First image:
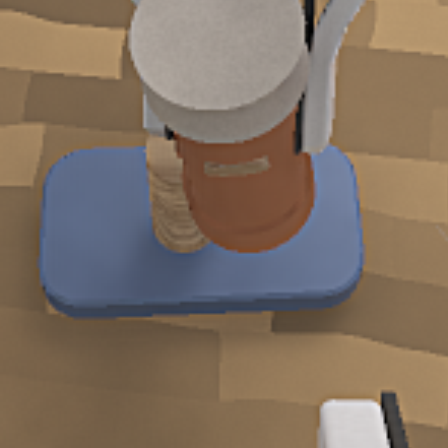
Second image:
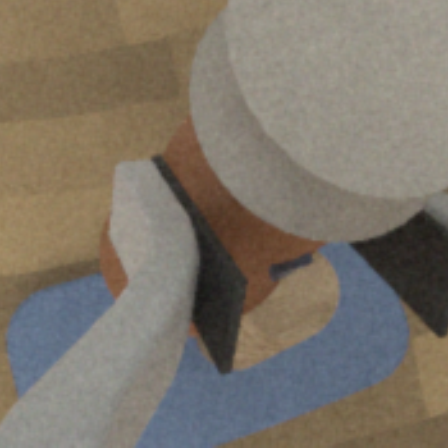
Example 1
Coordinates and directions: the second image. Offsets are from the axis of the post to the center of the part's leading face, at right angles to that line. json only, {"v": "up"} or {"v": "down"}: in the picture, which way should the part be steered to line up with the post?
{"v": "down"}
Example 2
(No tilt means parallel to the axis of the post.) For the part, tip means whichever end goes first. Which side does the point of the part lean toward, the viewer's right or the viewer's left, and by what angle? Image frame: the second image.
The viewer's left, 6°
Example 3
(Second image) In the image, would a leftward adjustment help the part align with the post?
No
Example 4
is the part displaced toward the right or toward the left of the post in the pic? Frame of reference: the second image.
toward the left
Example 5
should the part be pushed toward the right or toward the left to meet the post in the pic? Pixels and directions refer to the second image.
toward the right
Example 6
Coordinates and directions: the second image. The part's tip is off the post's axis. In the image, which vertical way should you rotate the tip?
Up
